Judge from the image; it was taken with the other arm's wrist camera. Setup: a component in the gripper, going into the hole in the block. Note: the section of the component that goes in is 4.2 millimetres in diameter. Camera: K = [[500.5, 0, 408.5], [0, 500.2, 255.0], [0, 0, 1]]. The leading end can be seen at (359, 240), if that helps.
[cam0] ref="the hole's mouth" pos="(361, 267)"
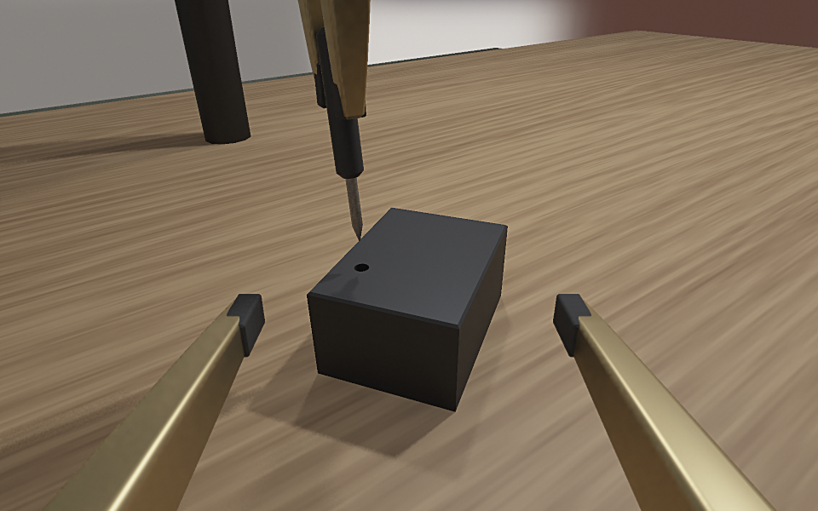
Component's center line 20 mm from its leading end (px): (352, 190)
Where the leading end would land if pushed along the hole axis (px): (361, 266)
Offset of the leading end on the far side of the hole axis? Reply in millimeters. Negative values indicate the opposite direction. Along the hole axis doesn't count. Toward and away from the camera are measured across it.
1
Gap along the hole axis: 12 mm
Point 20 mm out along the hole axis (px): (358, 222)
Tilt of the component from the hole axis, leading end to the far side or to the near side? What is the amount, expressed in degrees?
8 deg to the near side
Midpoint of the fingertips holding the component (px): (340, 110)
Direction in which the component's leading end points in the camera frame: [0.09, 0.92, 0.38]
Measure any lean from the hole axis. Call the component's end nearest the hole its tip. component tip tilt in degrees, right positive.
3
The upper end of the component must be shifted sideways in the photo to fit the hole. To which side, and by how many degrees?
Right, 3°
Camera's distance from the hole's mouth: 20.0 cm
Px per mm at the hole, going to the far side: 1.3
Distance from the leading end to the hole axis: 1 mm
